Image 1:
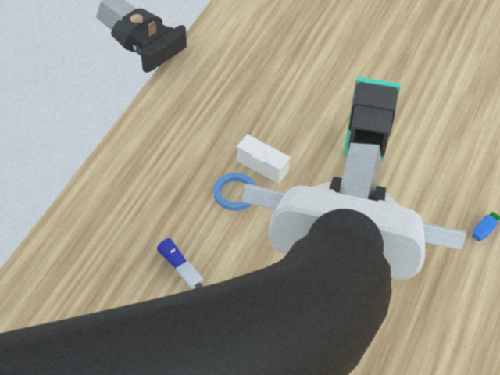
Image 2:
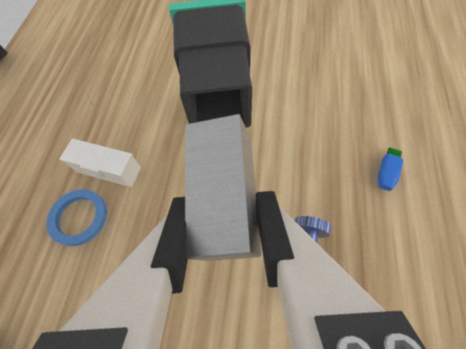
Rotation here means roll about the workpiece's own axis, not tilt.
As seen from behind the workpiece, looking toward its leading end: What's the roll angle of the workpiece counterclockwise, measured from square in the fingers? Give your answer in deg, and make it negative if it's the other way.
13
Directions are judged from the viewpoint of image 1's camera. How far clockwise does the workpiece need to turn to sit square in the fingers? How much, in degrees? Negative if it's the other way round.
13
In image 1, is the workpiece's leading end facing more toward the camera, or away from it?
Away
